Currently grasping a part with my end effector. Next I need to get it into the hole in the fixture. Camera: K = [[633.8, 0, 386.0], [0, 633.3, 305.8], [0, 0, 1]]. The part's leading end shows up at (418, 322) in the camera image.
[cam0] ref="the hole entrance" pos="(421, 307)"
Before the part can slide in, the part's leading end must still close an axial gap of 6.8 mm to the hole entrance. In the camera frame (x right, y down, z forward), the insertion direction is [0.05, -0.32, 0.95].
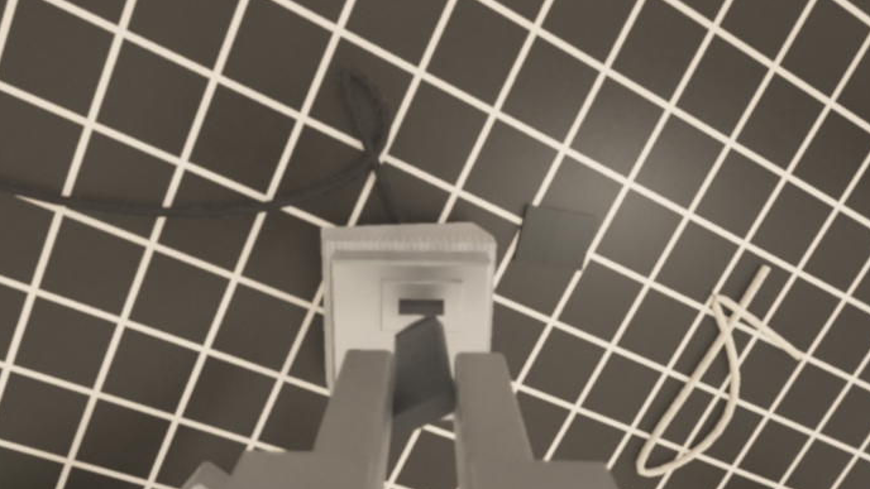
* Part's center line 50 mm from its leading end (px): (423, 396)
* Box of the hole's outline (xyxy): [398, 298, 444, 316]
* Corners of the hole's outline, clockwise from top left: (398, 298), (444, 299), (444, 316), (398, 315)
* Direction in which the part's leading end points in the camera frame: [0.02, -0.35, 0.94]
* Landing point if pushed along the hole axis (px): (418, 315)
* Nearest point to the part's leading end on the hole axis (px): (421, 314)

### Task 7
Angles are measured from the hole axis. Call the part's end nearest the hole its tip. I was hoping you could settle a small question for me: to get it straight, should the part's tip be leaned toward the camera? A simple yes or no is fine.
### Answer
No

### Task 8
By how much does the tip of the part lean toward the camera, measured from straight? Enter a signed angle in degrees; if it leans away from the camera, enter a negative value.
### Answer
2°

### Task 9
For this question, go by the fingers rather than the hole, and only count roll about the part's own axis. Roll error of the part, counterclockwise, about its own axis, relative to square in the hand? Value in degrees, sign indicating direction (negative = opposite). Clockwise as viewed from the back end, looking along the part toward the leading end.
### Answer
29

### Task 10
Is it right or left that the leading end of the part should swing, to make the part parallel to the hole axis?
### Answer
Right

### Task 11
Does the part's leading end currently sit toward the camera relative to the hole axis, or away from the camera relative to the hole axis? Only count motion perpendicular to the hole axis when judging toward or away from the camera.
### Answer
Away

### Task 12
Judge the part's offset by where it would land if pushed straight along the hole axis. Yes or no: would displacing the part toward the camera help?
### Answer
Yes

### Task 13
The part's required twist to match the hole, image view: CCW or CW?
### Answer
CW

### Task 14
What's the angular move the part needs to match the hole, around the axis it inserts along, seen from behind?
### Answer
29 degrees clockwise
